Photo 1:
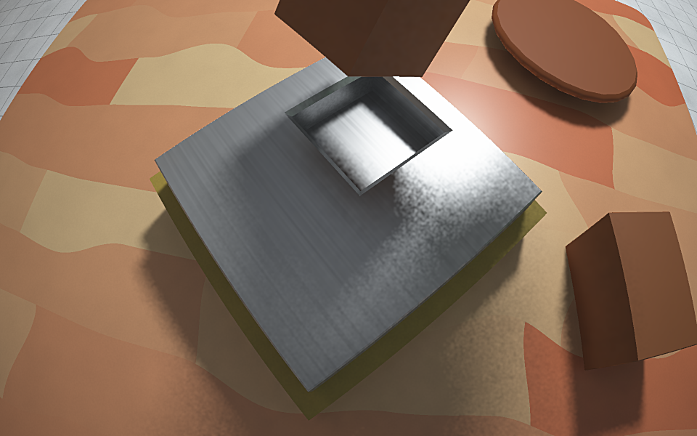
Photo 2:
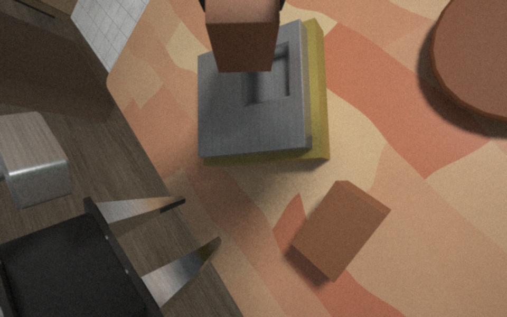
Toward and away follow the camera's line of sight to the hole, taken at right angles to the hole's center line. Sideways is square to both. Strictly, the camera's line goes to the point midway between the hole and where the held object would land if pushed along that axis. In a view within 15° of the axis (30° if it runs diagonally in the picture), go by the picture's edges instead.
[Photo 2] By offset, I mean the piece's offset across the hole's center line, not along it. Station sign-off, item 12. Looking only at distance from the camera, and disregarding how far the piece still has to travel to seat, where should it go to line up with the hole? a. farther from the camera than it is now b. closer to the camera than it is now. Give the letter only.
b

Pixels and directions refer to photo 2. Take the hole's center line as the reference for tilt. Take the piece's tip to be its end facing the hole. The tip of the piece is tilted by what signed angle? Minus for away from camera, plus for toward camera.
-24°

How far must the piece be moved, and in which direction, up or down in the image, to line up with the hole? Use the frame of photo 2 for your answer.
7.7 mm down

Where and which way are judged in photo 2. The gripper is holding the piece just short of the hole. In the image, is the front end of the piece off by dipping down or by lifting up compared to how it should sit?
down

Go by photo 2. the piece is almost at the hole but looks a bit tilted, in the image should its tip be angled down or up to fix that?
its tip should be angled up.
